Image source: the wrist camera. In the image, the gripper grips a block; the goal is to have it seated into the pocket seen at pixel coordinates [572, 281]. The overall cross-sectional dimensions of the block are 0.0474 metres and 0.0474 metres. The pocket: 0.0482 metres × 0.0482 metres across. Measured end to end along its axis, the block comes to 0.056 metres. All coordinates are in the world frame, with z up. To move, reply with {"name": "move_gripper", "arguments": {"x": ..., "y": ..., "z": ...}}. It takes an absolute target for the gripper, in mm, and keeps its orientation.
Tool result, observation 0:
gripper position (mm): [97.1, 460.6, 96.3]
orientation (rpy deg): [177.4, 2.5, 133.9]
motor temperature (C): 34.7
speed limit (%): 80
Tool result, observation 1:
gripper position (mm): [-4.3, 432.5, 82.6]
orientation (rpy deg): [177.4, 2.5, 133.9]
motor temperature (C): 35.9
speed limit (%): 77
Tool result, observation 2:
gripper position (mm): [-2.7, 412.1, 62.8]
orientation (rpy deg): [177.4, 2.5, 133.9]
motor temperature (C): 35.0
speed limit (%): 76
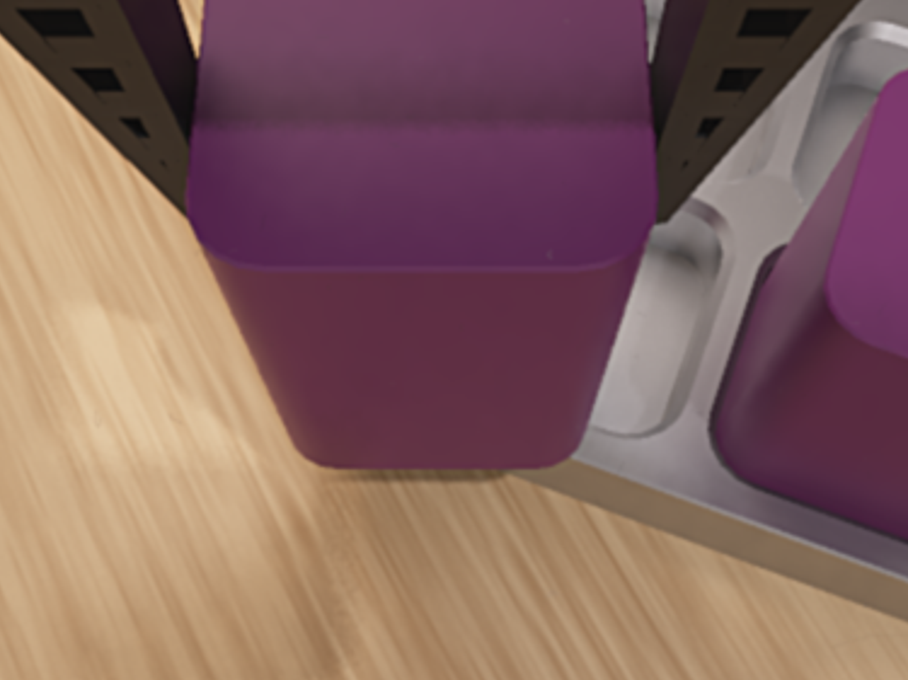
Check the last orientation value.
[177.4, 2.5, 133.9]
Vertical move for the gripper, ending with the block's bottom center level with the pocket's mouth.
{"name": "move_gripper", "arguments": {"x": -2.7, "y": 412.1, "z": 53.9}}
